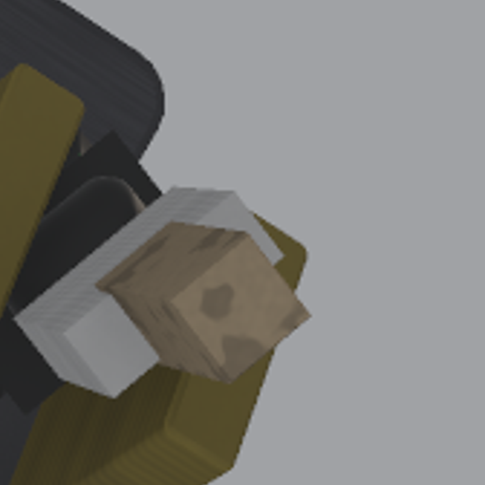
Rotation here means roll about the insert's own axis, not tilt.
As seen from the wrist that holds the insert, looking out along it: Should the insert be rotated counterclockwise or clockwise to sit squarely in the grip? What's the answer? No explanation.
Clockwise

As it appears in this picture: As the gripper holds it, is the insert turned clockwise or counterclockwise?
Clockwise
